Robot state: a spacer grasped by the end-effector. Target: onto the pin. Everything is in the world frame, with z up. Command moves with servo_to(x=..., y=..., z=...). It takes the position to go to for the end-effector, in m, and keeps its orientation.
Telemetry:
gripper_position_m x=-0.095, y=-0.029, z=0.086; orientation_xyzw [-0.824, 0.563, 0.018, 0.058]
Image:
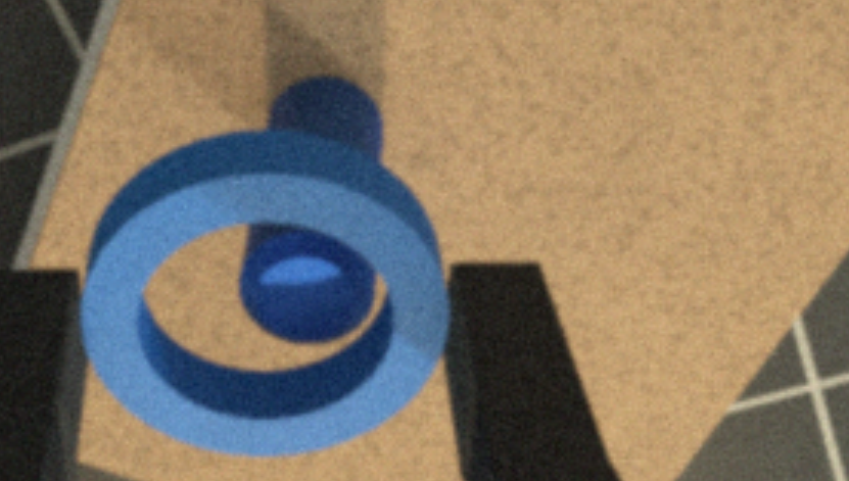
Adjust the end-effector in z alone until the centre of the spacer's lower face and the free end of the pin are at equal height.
servo_to(x=-0.095, y=-0.029, z=0.084)
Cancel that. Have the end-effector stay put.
servo_to(x=-0.095, y=-0.029, z=0.086)
